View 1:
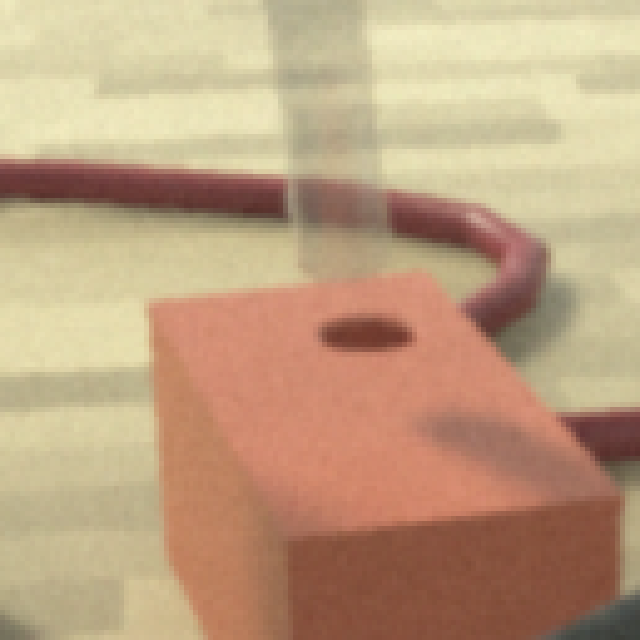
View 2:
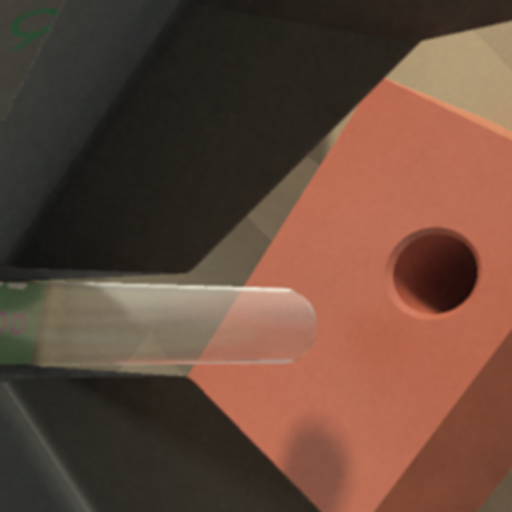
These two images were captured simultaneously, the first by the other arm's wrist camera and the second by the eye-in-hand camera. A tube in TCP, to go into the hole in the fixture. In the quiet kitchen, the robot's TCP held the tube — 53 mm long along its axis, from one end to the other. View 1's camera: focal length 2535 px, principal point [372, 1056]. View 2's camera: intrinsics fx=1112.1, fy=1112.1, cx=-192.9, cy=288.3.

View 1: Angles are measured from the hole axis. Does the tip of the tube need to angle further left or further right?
Further left
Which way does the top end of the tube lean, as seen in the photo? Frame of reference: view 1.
Left
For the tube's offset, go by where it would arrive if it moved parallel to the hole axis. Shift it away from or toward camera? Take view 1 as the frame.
Away
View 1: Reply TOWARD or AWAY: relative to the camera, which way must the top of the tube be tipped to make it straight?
AWAY
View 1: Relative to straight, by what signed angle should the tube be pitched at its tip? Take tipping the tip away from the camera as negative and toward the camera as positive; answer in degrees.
+10.3°
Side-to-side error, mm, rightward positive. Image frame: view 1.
-2.1 mm
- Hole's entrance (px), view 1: [368, 333]
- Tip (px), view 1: [344, 264]
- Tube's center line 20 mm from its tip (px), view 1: [320, 45]
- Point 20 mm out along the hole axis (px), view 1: [363, 118]
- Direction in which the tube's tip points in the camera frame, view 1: [0.09, 0.69, 0.71]
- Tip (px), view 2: [288, 326]
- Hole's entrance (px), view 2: [431, 273]
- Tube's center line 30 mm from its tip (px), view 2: [77, 323]
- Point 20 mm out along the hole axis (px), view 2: [337, 253]
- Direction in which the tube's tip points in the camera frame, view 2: [0.90, 0.02, 0.43]
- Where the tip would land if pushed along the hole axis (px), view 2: [338, 332]
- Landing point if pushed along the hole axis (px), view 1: [348, 380]
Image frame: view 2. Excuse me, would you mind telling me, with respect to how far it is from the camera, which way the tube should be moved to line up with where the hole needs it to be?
Nearer the camera
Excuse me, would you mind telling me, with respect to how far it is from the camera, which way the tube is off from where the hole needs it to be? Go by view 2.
Too far from the camera
